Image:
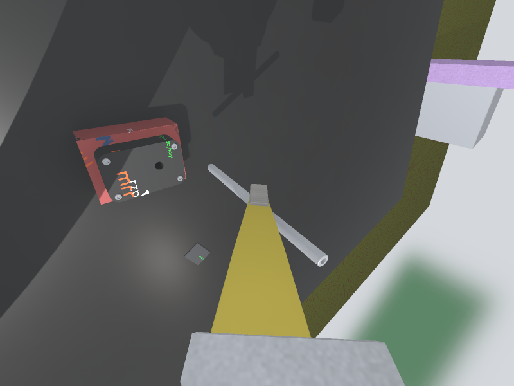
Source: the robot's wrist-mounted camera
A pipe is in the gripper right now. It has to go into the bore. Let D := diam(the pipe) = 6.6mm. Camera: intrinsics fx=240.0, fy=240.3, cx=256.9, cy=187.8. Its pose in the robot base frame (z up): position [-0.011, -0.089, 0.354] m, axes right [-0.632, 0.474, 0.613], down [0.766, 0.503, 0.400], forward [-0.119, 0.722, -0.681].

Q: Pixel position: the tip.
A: [211, 167]
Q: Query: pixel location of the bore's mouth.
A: [159, 165]
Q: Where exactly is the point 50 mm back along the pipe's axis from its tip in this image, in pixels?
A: [240, 192]
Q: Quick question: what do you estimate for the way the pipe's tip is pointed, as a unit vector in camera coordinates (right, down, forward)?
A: [-0.56, -0.41, 0.72]
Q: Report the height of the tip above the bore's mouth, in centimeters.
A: 2.23 cm
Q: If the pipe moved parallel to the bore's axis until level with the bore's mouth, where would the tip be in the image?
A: [199, 159]
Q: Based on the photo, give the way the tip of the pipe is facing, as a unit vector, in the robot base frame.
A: [-0.05, 0.05, -1.00]
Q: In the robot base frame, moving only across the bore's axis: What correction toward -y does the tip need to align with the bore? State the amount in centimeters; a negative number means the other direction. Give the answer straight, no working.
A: +2.46
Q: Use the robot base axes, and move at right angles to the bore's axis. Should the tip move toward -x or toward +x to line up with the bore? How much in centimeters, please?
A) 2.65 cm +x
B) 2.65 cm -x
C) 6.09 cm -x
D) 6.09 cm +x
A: A
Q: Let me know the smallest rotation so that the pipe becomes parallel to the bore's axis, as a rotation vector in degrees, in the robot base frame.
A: [-3, -3, 0]
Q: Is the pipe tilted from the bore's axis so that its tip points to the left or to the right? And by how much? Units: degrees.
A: Right, 4°
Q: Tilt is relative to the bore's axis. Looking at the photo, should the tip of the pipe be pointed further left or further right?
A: It should be pointed further left.
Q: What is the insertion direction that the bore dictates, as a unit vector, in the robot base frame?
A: [0.00, 0.00, -1.00]
